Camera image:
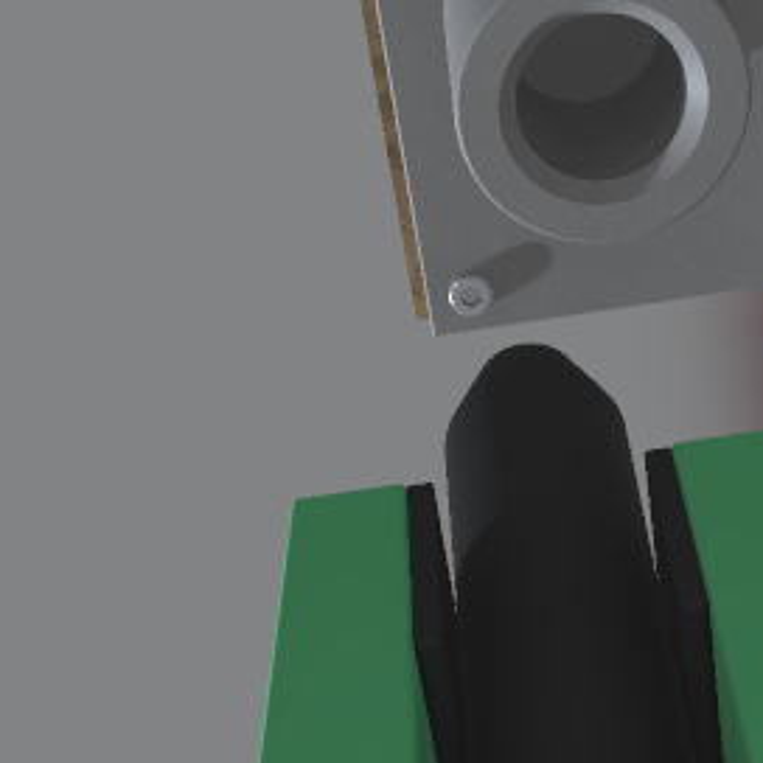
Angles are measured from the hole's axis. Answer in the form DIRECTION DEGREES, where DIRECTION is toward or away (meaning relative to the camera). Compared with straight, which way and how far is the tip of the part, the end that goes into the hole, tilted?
toward 2
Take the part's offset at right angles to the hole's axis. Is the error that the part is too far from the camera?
Yes
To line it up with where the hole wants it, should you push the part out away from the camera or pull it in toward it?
Pull in
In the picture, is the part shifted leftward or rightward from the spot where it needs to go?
It's shifted leftward.
